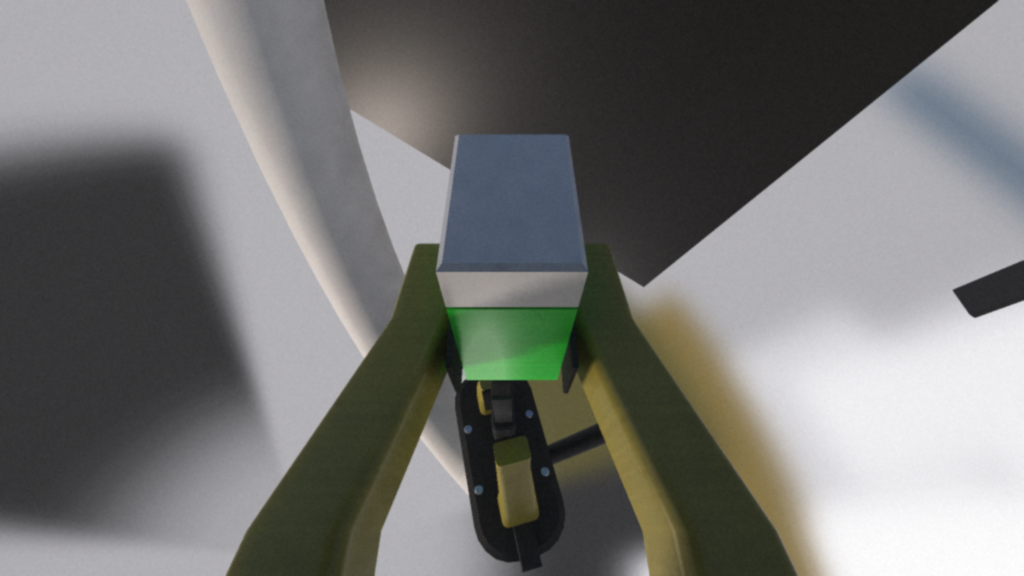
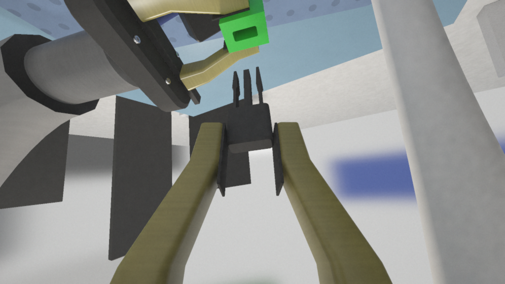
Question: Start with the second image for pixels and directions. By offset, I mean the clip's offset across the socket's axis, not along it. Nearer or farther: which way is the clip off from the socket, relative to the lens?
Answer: Farther

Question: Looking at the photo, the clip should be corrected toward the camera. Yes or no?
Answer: Yes

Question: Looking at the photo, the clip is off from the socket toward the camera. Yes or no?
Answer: No

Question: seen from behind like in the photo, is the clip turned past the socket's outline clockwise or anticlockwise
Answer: clockwise

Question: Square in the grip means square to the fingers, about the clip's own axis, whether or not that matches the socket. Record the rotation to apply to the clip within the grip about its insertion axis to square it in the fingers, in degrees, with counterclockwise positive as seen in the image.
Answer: -11°

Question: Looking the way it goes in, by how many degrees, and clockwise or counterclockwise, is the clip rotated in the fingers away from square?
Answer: It's rotated 11° counterclockwise away from square.

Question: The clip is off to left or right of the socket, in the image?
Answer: Right
